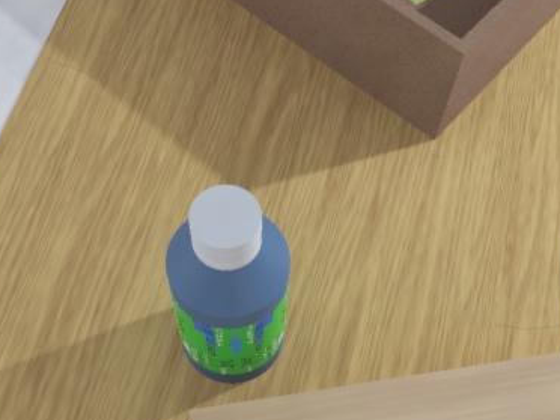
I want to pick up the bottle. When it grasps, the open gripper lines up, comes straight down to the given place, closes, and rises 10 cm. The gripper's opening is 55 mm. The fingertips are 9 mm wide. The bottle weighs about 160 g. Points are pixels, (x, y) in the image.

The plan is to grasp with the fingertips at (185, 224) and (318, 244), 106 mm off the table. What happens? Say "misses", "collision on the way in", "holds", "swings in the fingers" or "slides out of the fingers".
holds
